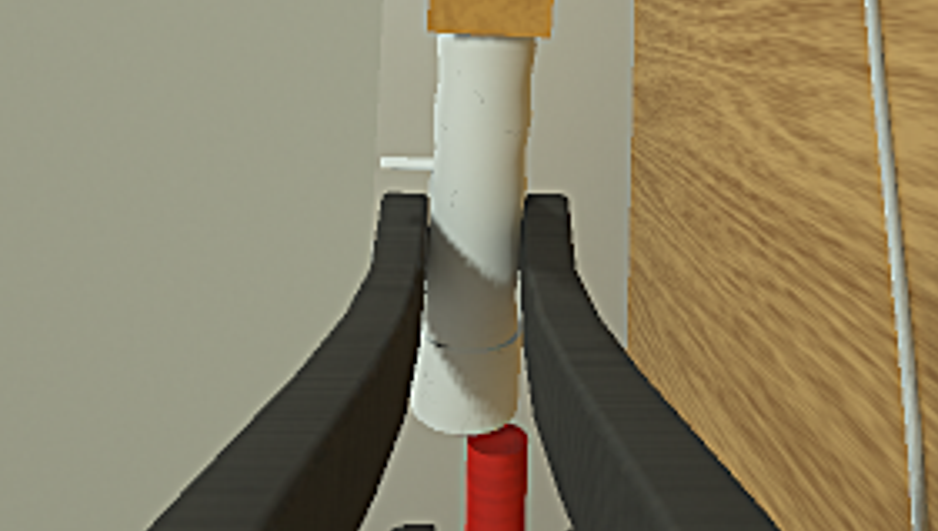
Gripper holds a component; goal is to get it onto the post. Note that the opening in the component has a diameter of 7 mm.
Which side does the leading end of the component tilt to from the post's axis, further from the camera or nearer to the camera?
Further
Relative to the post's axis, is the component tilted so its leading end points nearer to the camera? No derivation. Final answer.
No
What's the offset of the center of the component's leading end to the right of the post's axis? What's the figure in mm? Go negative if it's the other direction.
-3.6
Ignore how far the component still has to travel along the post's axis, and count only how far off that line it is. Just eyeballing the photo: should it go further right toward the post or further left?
It should go further right.
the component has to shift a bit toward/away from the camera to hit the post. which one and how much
toward, 2.4 mm
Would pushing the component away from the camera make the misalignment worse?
Yes
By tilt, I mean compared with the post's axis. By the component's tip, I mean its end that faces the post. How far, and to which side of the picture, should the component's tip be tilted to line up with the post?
2° to the right
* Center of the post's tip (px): (497, 438)
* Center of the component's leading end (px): (464, 405)
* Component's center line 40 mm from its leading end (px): (486, 47)
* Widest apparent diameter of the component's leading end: 106 px
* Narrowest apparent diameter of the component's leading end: 61 px
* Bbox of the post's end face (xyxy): [467, 422, 528, 456]
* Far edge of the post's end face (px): (497, 421)
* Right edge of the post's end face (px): (528, 438)
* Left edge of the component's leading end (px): (410, 403)
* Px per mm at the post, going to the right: 9.5
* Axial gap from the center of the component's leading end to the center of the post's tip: 2.3 mm
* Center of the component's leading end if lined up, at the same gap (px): (498, 418)
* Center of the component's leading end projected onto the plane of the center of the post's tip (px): (463, 426)
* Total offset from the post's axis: 4.4 mm
